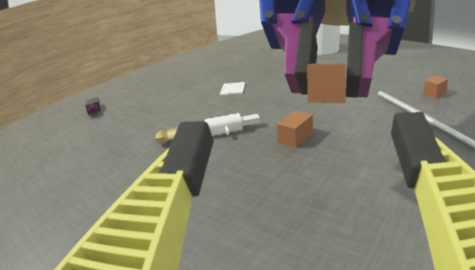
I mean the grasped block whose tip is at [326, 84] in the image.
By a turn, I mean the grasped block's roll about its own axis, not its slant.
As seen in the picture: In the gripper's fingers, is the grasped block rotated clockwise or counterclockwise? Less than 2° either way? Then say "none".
Counterclockwise
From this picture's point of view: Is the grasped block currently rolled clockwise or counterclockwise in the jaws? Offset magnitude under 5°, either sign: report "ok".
ok
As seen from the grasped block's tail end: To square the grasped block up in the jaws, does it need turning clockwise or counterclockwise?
Counterclockwise
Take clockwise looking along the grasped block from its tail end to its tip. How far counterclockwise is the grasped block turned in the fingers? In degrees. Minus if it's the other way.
-3
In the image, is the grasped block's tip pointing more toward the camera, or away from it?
Toward
